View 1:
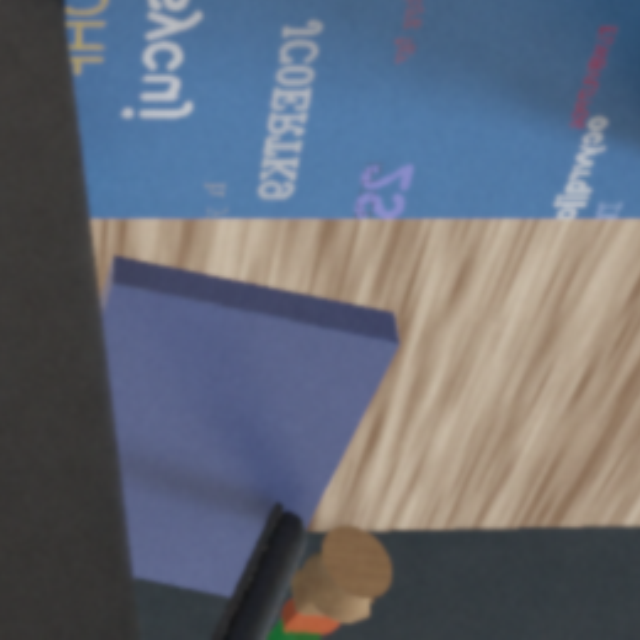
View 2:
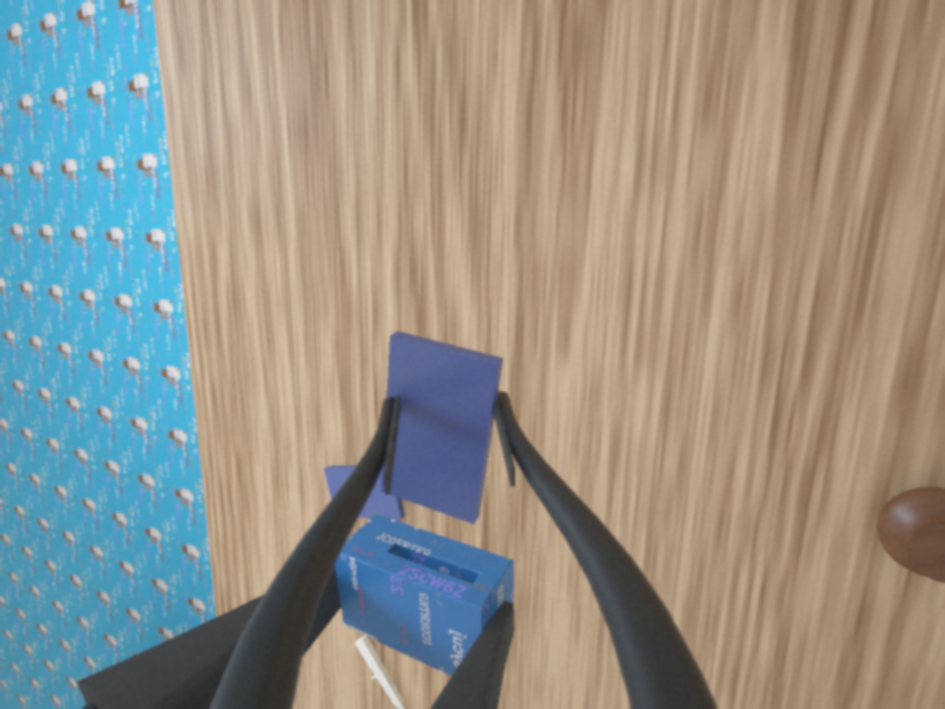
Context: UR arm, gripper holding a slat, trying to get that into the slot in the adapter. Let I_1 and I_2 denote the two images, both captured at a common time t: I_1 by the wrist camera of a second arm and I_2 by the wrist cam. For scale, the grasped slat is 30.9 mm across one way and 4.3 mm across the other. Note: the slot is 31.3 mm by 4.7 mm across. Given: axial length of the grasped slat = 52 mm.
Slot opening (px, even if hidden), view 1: [280, 148]
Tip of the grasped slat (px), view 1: [255, 297]
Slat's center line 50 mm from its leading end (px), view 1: [151, 557]
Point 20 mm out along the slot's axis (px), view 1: [257, 289]
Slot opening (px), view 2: [432, 562]
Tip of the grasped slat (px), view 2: [429, 503]
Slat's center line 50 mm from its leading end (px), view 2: [445, 352]
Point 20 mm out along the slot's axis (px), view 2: [429, 508]
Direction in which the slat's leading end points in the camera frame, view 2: [-0.12, 0.91, 0.40]
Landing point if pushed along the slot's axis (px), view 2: [432, 561]
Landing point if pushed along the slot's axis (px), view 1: [279, 147]
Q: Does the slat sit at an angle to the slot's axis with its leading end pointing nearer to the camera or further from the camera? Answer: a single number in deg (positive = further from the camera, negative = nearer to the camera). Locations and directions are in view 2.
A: 4
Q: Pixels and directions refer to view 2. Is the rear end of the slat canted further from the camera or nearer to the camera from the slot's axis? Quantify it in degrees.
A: Nearer, 4°
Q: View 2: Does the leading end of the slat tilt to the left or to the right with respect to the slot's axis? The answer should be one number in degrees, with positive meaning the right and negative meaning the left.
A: -8
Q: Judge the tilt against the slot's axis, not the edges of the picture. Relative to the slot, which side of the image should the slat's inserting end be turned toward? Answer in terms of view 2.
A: Right
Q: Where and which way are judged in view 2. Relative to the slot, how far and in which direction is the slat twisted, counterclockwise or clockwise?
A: It's twisted 7° counterclockwise.
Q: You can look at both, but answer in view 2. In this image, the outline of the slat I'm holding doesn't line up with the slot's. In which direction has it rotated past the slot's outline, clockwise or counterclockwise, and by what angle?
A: Counterclockwise, 7°.
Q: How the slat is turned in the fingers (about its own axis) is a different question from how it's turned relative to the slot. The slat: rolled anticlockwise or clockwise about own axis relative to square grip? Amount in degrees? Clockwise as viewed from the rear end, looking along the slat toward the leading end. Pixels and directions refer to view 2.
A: Clockwise, 25°
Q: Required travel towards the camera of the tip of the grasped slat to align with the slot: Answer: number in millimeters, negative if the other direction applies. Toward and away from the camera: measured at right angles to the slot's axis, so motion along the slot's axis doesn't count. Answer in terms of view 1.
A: 0.2
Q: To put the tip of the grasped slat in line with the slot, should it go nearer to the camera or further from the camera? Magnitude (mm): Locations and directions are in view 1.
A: Nearer, 0.2 mm
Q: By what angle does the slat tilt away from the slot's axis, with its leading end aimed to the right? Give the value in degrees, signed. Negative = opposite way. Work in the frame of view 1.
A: 9
